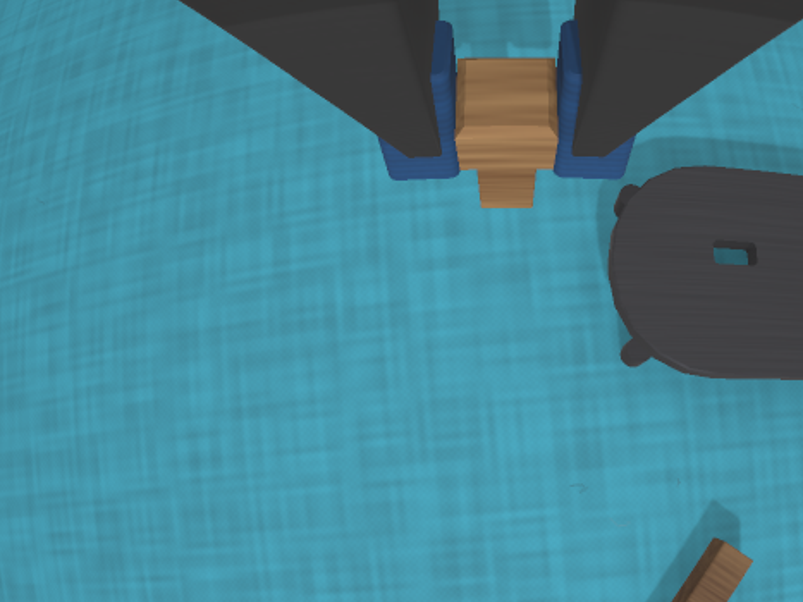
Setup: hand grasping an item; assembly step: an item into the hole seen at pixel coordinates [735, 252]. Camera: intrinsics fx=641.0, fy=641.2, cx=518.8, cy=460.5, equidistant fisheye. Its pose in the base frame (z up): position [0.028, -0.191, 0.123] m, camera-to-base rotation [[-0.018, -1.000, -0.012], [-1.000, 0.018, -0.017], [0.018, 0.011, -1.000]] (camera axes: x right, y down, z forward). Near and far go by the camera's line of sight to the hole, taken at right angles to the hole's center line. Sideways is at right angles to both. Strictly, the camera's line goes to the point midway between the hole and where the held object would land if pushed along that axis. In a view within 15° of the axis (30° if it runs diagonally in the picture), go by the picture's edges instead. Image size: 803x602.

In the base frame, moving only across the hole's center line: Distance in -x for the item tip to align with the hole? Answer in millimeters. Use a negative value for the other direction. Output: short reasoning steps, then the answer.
Move right ≈ 37.4 mm, along [-0.50, -0.87, 0.00]
Move away from the camera ≈ 20.2 mm, along [0.87, -0.50, 0.00]
x: 37.4 × -0.5 + 20.2 × 0.87 = -1.1 mm
=> 1.1
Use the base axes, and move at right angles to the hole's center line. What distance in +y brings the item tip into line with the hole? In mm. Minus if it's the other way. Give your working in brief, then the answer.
Move right ≈ 37.4 mm, along [-0.50, -0.87, 0.00]
Move away from the camera ≈ 20.2 mm, along [0.87, -0.50, 0.00]
y: 37.4 × -0.87 + 20.2 × -0.5 = -42.6 mm
=> -42.6
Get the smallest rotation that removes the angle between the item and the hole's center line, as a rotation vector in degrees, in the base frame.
[0, 0, 0]
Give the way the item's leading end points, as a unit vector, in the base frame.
[0.00, 0.00, -1.00]
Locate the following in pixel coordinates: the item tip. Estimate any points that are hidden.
(506, 197)
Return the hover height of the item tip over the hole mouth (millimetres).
20.0
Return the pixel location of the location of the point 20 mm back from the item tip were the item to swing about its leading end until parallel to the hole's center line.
(506, 135)
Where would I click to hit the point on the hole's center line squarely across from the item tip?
(776, 216)
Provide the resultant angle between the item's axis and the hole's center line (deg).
0
